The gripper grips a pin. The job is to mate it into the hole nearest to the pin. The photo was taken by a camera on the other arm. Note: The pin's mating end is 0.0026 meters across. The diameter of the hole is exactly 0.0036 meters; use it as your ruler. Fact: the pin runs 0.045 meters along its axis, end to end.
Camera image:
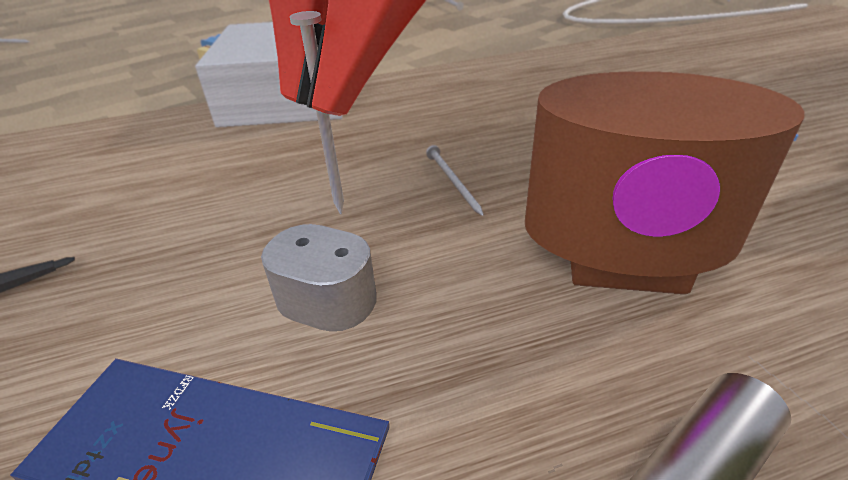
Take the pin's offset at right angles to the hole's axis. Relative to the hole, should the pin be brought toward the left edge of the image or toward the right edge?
It should be brought toward the left edge.
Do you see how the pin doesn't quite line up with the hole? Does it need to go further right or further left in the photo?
It needs to go further left.
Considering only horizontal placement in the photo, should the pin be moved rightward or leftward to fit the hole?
It should be moved leftward.
